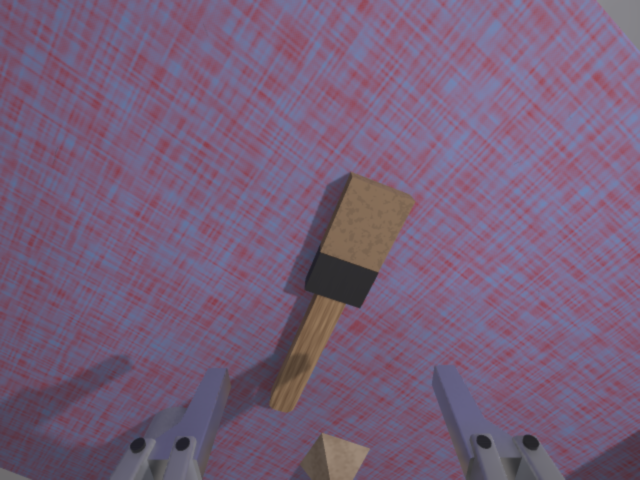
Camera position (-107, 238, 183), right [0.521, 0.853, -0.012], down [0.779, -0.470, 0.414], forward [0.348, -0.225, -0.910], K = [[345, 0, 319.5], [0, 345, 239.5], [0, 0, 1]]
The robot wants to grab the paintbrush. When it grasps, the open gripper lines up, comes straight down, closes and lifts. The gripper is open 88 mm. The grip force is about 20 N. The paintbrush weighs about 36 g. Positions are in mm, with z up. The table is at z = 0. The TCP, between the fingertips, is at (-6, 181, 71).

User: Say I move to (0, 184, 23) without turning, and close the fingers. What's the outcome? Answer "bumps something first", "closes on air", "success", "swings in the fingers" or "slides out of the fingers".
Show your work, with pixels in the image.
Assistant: Open fingertips: (261, 316) and (418, 314)
Their height above the table: 23 mm
Way in: clear.
Between the pads: nothing. They close 10 mm short of it.
Answer: closes on air
